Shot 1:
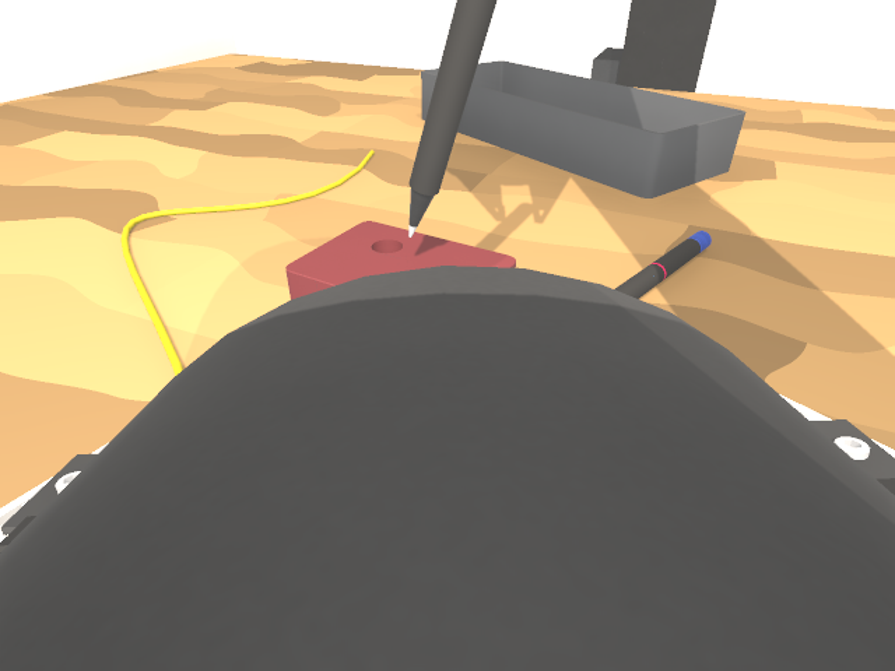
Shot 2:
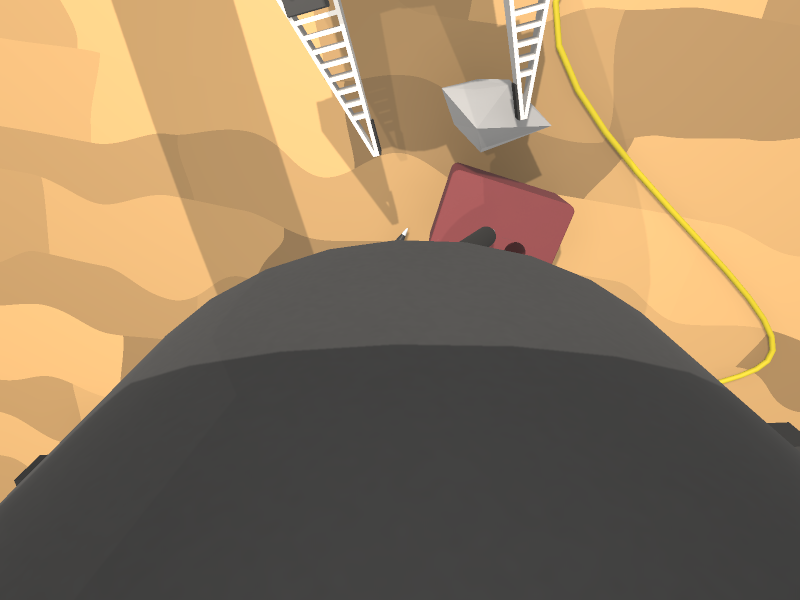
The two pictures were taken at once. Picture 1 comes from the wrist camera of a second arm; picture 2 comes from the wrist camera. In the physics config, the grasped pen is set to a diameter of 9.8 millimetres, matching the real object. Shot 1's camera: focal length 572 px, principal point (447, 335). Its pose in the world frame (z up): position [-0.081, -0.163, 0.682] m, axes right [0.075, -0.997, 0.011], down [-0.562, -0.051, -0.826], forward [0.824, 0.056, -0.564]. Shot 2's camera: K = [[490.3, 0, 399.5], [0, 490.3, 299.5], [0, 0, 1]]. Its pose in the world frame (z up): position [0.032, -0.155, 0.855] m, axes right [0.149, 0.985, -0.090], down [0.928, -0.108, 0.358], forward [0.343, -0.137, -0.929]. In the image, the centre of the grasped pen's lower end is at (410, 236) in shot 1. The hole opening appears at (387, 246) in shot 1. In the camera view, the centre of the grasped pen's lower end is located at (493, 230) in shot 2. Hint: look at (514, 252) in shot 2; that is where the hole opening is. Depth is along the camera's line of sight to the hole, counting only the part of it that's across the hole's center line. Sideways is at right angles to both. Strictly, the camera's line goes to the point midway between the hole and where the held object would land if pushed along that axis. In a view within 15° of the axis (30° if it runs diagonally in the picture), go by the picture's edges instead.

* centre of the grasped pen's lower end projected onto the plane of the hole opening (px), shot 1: (410, 268)

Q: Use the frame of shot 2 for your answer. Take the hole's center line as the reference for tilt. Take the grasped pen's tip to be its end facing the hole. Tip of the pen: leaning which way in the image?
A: Right

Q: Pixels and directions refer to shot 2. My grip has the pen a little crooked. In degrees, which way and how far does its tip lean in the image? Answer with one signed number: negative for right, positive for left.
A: -13°

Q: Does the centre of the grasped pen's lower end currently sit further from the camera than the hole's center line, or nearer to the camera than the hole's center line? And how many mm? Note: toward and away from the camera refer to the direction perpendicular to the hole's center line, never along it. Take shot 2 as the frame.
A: nearer, 19.0 mm

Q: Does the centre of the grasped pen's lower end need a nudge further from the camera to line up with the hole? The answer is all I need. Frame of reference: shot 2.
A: yes

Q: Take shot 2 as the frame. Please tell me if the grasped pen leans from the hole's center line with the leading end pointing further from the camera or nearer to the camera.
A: further

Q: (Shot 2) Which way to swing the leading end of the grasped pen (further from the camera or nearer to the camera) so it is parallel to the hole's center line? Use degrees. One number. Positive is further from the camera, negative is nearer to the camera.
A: -11
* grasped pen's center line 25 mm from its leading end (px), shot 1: (429, 169)
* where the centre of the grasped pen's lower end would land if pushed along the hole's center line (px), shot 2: (491, 225)
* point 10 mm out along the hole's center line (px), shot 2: (516, 257)
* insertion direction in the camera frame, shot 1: [-0.01, 0.83, 0.56]
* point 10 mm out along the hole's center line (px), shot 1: (385, 220)

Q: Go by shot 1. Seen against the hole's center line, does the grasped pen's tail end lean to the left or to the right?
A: right

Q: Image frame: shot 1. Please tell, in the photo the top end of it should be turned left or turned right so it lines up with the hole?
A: left
